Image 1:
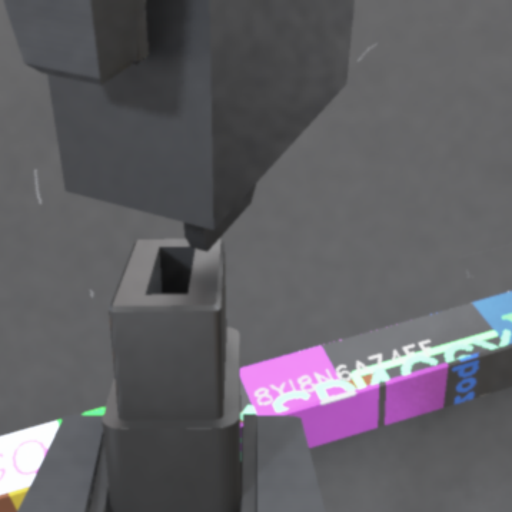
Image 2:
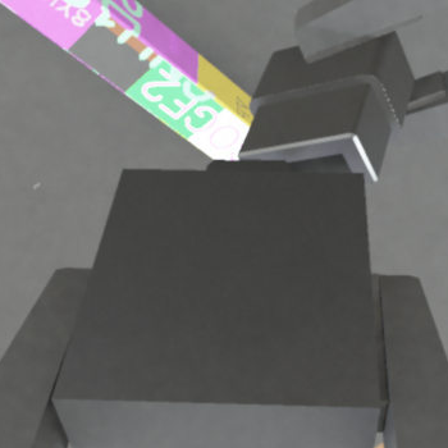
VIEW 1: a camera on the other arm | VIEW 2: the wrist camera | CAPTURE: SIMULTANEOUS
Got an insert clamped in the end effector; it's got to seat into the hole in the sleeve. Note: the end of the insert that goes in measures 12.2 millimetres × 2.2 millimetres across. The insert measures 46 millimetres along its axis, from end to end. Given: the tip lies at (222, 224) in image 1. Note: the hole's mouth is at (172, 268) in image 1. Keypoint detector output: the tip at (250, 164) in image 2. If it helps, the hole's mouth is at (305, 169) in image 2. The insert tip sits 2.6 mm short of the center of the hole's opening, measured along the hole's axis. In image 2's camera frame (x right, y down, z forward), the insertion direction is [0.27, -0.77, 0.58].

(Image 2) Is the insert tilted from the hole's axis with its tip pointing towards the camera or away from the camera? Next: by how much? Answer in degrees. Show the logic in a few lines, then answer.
If it were straight, the insert would be seen about 49° from end-on
It's seen about 38° from end-on
Its rear end leans 49 - 38 = 11° towards the camera, so its tip points away from the camera
Answer: Away, 11°
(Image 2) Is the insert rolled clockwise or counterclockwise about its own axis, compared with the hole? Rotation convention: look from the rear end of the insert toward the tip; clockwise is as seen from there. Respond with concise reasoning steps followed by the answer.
Across its tip, its midline runs from (215, 163) to (285, 165)
Matched to the hole, that would run from (219, 175) to (282, 153)
So it's rolled about 25° clockwise
Answer: Clockwise
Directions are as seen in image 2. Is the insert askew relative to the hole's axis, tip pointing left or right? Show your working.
Tip at (250, 164)
30 mm back along its center line: (233, 322)
If it were straight, that would be at (178, 334)
The difference has a component of 47.2 px right
At about 8.32 px/mm, that's 47.2 / 8.32 = 5.7 mm
Its rear end leans asin(5.7 / 30) = 11° that way, so its tip points left
Answer: Left
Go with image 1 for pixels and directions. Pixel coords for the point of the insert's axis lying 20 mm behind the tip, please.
(220, 29)
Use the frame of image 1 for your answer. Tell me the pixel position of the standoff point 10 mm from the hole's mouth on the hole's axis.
(167, 167)
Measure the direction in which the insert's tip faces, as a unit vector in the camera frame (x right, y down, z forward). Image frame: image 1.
[0.00, 0.76, 0.65]
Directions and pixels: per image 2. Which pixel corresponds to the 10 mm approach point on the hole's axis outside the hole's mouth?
(287, 219)
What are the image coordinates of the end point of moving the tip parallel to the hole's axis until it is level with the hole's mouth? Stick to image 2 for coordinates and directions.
(255, 152)
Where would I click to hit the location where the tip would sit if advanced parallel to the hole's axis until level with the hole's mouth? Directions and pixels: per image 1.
(222, 248)
